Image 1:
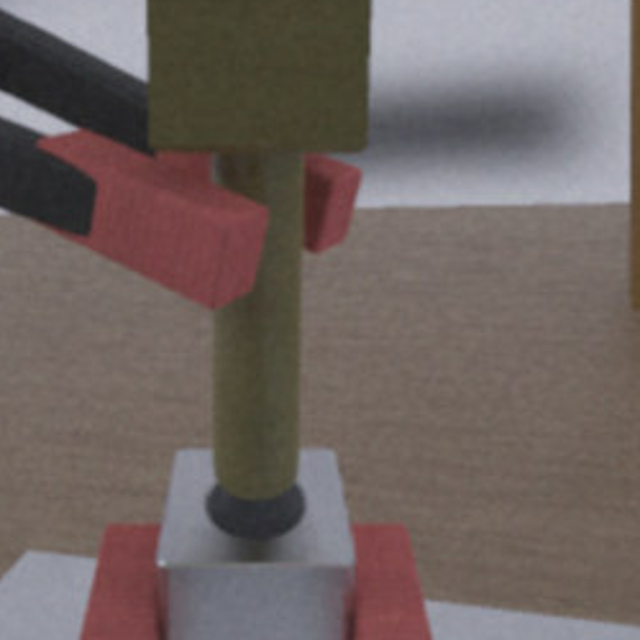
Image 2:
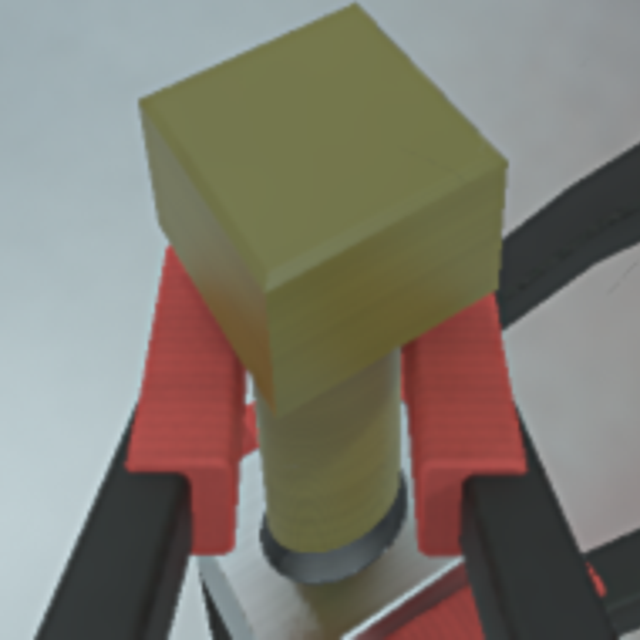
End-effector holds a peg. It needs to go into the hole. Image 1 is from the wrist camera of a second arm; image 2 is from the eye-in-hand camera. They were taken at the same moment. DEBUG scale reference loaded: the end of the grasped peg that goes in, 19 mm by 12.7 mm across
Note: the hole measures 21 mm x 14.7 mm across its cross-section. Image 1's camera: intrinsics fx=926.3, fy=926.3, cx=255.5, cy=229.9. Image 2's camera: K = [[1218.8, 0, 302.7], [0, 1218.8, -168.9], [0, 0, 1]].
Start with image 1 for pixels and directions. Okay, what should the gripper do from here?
It's lined up and straight, so slide it straight in.
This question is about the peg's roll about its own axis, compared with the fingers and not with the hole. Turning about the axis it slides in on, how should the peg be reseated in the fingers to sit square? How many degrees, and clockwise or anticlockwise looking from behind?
32 degrees clockwise
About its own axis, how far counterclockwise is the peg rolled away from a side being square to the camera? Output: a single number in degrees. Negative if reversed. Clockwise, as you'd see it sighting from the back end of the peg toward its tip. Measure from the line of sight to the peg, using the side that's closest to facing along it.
0
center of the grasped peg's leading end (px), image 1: (255, 466)
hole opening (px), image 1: (255, 499)
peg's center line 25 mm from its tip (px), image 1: (256, 306)
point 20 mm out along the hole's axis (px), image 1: (255, 374)
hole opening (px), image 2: (336, 513)
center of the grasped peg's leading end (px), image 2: (334, 493)
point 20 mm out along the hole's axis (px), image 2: (332, 433)
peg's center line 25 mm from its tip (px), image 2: (328, 386)
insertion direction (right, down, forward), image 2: [0.04, 0.82, 0.57]
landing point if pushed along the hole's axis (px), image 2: (335, 514)
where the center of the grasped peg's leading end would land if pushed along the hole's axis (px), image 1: (255, 499)
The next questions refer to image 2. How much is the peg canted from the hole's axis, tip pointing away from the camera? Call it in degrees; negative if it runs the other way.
0
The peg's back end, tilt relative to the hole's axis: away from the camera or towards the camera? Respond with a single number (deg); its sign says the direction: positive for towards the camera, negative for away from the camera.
0
